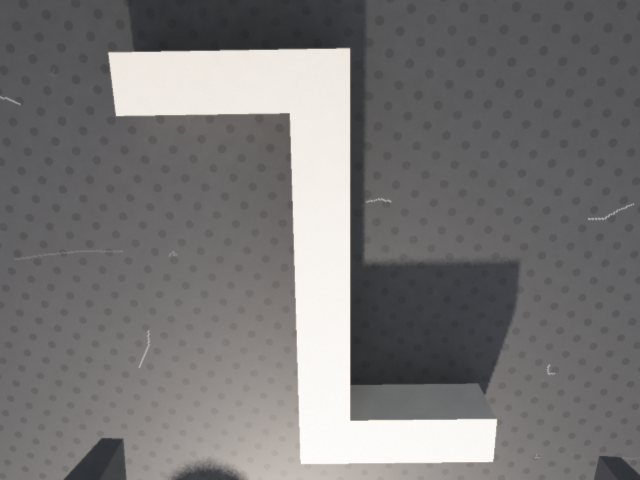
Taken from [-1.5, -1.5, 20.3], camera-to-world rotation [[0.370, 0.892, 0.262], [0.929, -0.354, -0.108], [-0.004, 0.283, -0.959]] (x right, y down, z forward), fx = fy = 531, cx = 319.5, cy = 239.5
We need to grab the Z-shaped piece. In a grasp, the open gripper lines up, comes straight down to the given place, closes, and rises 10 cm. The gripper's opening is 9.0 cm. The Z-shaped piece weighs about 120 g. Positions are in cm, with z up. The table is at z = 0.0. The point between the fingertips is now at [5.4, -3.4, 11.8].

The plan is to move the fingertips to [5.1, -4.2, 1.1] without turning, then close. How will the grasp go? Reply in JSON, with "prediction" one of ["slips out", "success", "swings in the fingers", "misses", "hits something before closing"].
{"prediction": "success"}

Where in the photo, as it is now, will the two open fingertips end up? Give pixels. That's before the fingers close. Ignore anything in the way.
[203, 273] and [437, 282]

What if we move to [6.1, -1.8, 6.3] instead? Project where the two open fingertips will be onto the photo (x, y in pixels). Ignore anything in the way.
[255, 334] and [563, 345]

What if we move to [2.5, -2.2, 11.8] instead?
[109, 312] and [622, 331]

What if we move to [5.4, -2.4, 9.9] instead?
[196, 390] and [598, 405]

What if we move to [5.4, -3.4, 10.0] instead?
[153, 409] and [555, 423]
